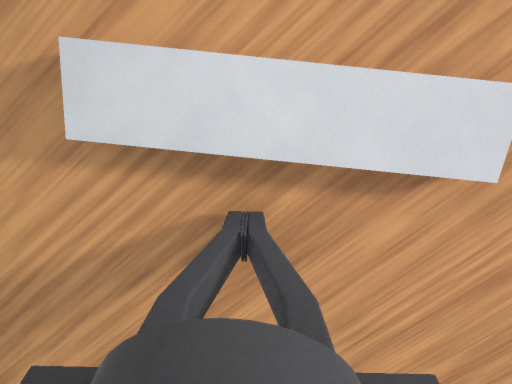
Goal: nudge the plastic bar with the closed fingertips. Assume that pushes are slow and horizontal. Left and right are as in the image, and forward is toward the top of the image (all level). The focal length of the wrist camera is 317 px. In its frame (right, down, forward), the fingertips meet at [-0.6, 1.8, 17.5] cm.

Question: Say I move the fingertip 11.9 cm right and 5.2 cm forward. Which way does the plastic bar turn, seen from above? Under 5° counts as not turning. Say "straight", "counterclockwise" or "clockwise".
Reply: counterclockwise
